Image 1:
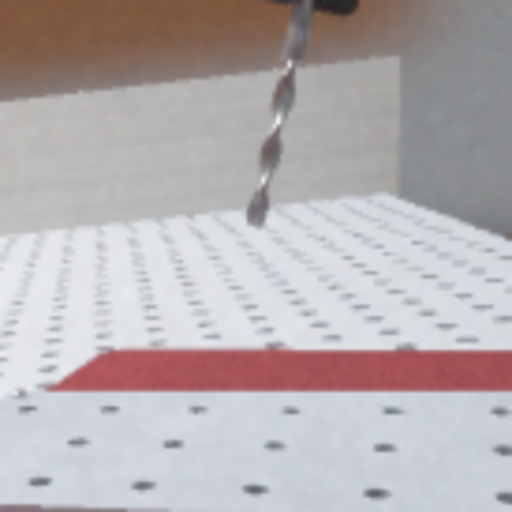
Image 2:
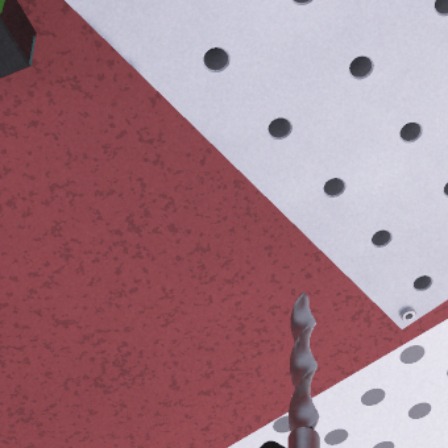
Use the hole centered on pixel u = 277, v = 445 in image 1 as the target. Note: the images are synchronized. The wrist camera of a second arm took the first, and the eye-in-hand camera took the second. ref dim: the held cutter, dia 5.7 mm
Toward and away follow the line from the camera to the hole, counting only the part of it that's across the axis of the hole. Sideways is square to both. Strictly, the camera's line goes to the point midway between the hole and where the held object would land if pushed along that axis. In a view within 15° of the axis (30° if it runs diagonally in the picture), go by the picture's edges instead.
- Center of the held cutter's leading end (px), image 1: (253,226)
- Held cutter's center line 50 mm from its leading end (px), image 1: (301,21)
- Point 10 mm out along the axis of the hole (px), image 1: (275,407)
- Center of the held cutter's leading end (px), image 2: (303,302)
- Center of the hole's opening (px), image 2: (361,67)
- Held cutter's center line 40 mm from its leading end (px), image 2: (304,434)
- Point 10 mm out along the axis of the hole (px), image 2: (372,85)
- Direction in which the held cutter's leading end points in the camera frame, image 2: [0.00, -0.42, 0.91]
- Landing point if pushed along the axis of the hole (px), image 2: (264,184)
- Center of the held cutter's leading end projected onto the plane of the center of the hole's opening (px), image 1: (261,393)
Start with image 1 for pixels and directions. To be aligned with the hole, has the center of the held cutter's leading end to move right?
Yes
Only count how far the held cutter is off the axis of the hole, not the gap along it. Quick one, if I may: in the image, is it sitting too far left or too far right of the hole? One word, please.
left
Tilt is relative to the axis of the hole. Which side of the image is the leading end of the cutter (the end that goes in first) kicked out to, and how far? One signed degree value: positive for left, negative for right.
16°
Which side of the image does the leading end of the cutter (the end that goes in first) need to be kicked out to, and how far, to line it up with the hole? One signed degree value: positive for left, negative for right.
-16°
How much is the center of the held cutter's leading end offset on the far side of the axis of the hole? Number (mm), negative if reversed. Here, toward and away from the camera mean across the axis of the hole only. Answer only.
+42
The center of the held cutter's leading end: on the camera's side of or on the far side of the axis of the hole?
Far side
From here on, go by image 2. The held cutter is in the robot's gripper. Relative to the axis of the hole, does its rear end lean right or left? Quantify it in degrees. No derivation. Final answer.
Left, 8 deg
